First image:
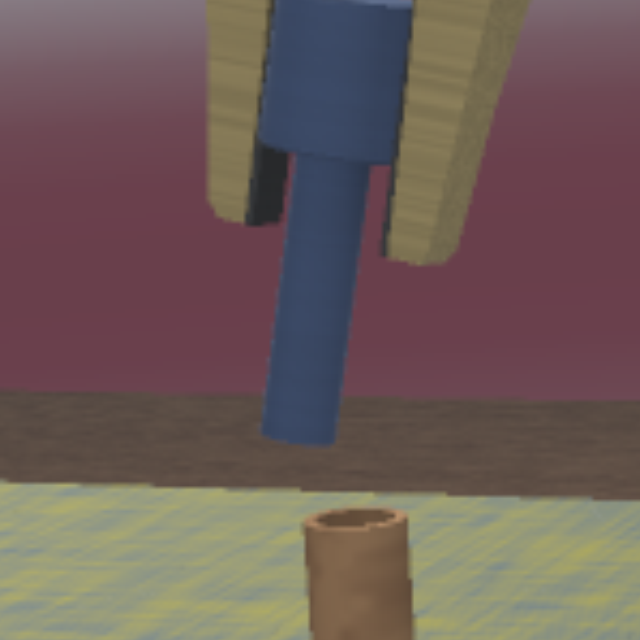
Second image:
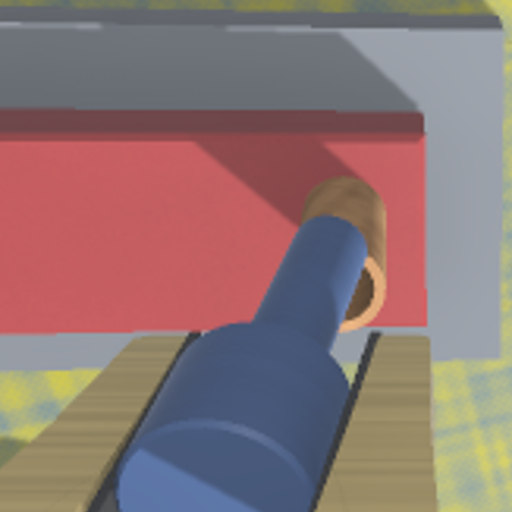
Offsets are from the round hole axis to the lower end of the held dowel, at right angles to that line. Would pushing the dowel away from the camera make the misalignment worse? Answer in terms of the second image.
No

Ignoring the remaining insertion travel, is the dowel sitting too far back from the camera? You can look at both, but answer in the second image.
No.

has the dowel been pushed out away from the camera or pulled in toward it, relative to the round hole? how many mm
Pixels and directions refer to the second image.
pulled in toward the camera, 9.4 mm

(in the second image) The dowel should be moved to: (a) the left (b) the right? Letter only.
b

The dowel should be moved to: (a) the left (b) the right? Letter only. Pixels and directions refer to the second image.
b

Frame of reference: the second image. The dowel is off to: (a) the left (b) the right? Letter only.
a

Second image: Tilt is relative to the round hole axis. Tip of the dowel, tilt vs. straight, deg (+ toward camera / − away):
8°

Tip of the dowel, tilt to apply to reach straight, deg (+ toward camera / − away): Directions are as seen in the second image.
-8°

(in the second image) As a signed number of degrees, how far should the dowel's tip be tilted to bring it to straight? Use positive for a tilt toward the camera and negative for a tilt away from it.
-8°

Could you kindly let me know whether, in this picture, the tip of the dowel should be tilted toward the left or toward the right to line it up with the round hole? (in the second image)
The tip should be tilted toward the left.

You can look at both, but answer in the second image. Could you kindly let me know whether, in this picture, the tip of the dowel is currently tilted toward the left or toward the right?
The tip is tilted toward the right.
